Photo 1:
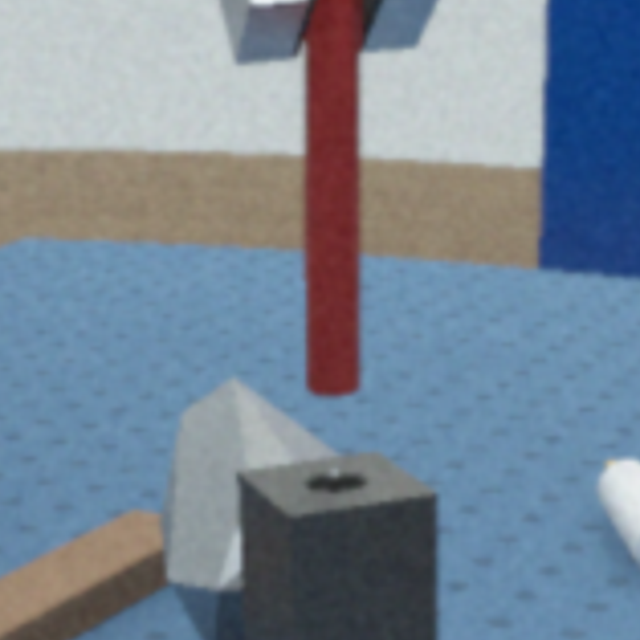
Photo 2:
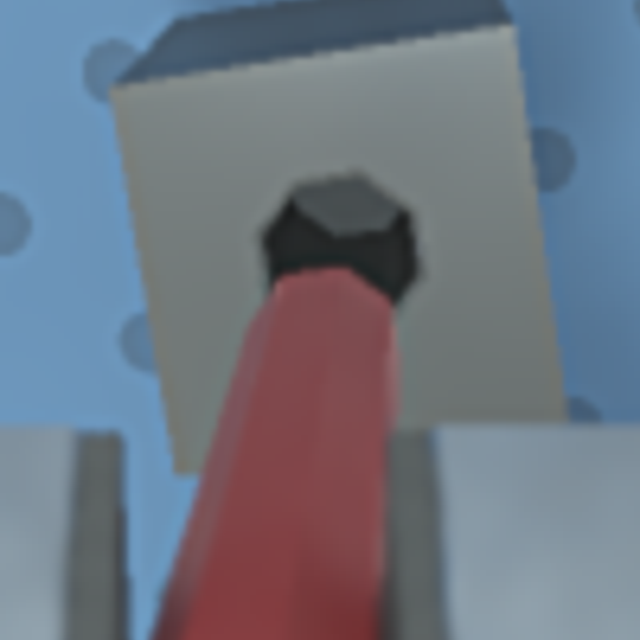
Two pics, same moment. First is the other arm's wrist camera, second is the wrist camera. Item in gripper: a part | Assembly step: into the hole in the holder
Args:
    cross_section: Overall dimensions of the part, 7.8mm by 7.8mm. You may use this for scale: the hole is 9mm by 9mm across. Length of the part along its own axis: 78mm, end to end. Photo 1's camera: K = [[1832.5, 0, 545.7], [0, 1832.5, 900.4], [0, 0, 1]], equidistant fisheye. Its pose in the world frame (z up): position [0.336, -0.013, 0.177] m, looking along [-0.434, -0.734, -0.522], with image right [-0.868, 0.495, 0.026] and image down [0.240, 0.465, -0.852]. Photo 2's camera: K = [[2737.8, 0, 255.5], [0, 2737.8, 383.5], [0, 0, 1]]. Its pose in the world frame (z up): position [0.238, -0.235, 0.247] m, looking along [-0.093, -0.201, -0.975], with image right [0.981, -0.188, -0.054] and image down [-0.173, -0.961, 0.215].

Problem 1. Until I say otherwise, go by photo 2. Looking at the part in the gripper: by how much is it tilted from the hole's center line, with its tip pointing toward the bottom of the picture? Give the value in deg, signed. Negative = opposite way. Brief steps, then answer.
Tip at (324, 340)
50 mm back along its center line: (279, 608)
If it were straight, that would be at (283, 614)
The difference has a component of 5.5 px toward the top of the picture
At about 26.32 px/mm, that's 5.5 / 26.32 = 0.2 mm
Its tail end leans asin(0.2 / 50) = 0° that way
=> 0
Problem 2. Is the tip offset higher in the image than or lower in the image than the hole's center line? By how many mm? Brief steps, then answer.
Tip at (324, 340), hole at (340, 256)
Gap along the axis ≈ 14.0 mm
Pushed straight in, it lands at (331, 293)
Its miss has a component of 37.2 px toward the bottom of the picture
Scale that way ≈ 16.66 px/mm
Offset = 37.2 / 16.66 = 2.2 mm
=> lower, 2.2 mm
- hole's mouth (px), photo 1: (335, 481)
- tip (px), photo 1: (333, 390)
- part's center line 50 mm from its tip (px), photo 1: (332, 65)
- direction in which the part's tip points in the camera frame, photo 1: [-0.03, 0.85, 0.52]
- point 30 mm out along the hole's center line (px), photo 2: (325, 361)
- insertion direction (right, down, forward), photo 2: [0.05, -0.21, 0.98]
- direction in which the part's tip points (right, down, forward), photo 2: [0.06, -0.21, 0.98]
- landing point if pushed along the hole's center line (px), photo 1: (335, 477)
